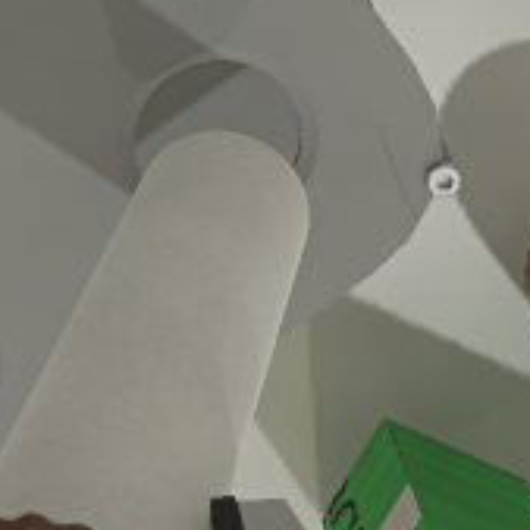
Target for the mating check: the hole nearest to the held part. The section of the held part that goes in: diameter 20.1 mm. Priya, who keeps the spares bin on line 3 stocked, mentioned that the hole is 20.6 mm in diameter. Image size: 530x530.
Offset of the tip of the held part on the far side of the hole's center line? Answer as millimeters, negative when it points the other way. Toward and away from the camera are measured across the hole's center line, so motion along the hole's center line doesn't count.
3.6

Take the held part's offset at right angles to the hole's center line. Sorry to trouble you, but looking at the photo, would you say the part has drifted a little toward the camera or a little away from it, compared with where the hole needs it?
away

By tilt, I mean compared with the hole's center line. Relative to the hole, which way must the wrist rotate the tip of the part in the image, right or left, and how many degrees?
Left, 16 degrees

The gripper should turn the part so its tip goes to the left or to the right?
So the tip goes to the left.

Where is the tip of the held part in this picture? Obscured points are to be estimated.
(224, 206)

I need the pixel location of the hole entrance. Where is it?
(219, 142)

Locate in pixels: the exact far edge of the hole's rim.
(240, 217)

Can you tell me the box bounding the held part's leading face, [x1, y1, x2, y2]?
[149, 135, 301, 276]

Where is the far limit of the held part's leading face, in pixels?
(243, 276)

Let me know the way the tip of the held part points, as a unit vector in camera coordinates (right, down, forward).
[0.22, -0.28, 0.93]

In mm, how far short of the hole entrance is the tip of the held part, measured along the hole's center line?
10.0 mm

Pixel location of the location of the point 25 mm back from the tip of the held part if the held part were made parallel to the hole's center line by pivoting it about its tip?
(253, 308)

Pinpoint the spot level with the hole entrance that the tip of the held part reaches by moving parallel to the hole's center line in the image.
(214, 172)

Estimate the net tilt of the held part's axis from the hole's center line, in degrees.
17
